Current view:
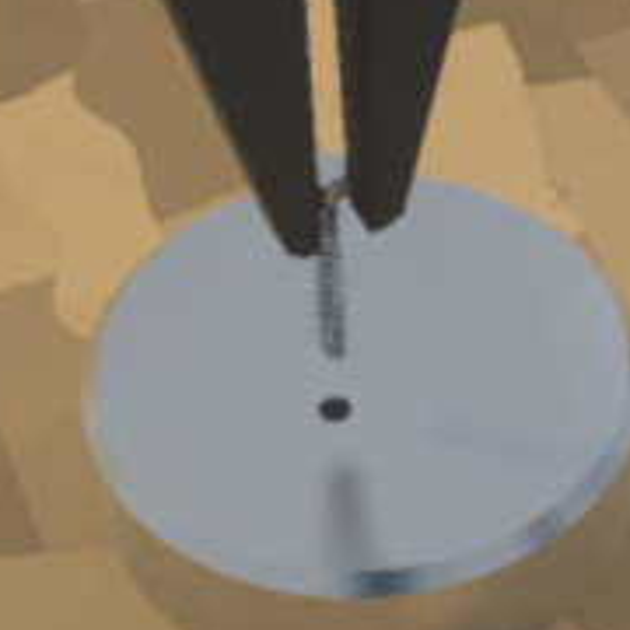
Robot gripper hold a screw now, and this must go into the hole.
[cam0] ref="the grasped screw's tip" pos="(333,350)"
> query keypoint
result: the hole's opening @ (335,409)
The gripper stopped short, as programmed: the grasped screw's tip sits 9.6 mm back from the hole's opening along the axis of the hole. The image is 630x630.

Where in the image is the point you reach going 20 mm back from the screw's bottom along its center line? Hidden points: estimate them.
(324,207)
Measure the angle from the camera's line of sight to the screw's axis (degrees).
41°
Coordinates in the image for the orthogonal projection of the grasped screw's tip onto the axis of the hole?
(330,345)
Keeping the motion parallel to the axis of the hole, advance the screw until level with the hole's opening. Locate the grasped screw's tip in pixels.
(338,414)
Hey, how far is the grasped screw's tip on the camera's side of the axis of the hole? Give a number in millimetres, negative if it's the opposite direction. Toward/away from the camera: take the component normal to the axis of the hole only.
+0.7
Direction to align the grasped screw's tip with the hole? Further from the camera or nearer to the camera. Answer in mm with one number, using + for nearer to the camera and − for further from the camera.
-0.7
